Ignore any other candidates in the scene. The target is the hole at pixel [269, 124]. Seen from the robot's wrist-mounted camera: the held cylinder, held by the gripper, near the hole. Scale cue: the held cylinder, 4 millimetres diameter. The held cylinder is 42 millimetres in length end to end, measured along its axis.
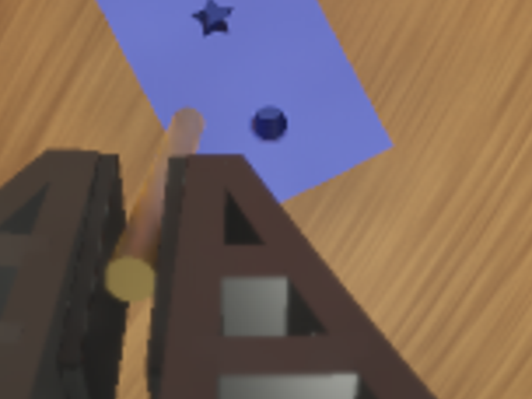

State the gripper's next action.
Tilt the held cylinder's rear end 4° up in the image, pivoting on its tip. Shift the held cylinder 10 mm right and 1 mm down in the image. Then guide it straight in.
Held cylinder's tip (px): (188, 122)
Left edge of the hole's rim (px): (251, 124)
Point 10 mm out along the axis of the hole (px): (271, 144)

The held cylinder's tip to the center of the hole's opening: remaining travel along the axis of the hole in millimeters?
Can't tell exactly when looking along the axis: probably 0 to 10 mm. A side view would help.
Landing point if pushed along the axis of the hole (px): (189, 120)
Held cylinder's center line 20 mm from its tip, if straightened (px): (173, 168)
